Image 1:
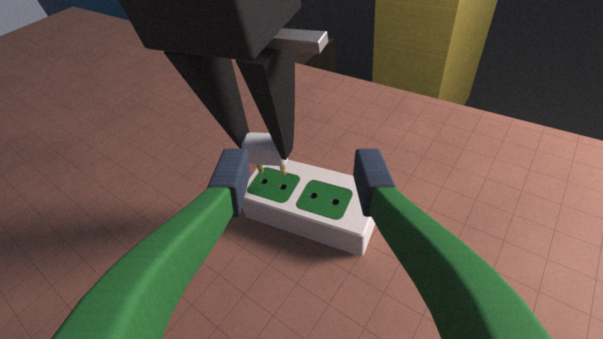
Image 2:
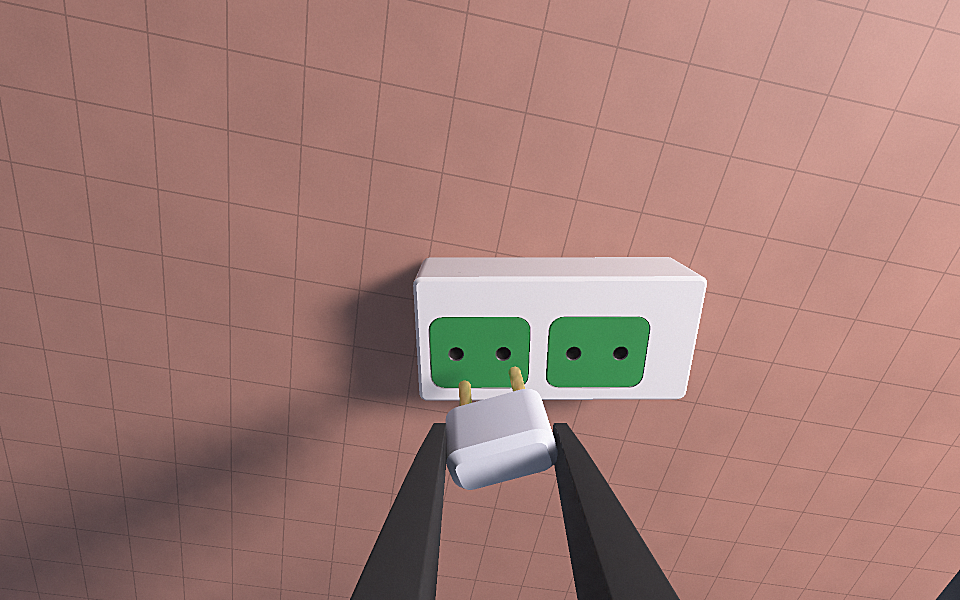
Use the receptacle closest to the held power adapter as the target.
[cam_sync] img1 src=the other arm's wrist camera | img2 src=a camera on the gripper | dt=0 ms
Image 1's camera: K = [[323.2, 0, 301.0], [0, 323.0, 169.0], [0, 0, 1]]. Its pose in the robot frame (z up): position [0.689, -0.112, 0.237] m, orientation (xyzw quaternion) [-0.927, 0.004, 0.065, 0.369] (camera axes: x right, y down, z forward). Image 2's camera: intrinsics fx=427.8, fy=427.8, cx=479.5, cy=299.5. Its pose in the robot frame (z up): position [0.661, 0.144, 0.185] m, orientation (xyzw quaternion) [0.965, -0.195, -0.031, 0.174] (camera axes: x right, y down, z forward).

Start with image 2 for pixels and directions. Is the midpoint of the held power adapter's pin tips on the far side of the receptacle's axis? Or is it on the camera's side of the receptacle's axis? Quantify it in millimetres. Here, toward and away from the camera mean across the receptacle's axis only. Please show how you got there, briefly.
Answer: Image 2: leading end at (489,377), receptacle at (479,354)
Image 1: leading end at (272,172), receptacle at (273,184)
Let g be the gap along the axis, d the offset away from image 2's camera, and s the offset to the right in image 2
s ≈ 3.3 mm
In image 2 it looks 8.7 mm out along the axis: 0.46 g + 0.89 d - 0.02 s = 8.7
In image 1 it looks 9.2 mm out along the axis: 0.68 g - 0.58 d - 0.46 s = 9.2
Solving: g = 16.8 mm, d = 1.2 mm
Answer: Far side, 1.2 mm
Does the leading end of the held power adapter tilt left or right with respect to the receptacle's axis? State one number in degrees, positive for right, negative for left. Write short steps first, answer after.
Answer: Leading end at (489,377)
30 mm back along its center line: (499,437)
If it were straight, that would be at (492,429)
The difference has a component of 6.7 px right
At about 3.3 px/mm, that's 6.7 / 3.3 = 2.0 mm
Its rear end leans asin(2.0 / 30) = 4° that way, so its leading end points left
Answer: -4
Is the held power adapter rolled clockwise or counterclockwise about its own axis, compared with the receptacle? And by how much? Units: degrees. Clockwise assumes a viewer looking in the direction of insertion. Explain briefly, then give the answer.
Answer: Across its leading end, its midline runs from (459,386) to (519,369)
Matched to the receptacle, that would run from (457,379) to (520,376)
So it's rolled about 16° counterclockwise
Answer: Counterclockwise, 16°
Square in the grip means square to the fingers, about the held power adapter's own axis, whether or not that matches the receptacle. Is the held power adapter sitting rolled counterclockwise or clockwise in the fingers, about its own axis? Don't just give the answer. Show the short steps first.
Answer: Across its leading end, its midline runs from (459,386) to (519,369)
Square in the fingers, that would run from (457,379) to (520,376)
So it's rolled about 16° counterclockwise
Answer: Counterclockwise
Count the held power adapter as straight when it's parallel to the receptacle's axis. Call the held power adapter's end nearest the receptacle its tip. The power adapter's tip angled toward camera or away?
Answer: toward
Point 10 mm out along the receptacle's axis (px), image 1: (271,176)
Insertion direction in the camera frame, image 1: [0.12, 0.68, 0.72]
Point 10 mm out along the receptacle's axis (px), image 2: (479,366)
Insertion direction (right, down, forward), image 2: [-0.01, -0.35, 0.94]
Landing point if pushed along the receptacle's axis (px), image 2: (488,356)
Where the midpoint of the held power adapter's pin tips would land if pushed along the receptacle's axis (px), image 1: (276,185)
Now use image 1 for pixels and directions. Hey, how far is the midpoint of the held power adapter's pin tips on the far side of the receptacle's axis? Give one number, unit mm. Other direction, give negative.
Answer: -2.9
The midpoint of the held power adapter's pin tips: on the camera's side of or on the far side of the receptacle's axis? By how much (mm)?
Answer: Camera's side, 2.9 mm
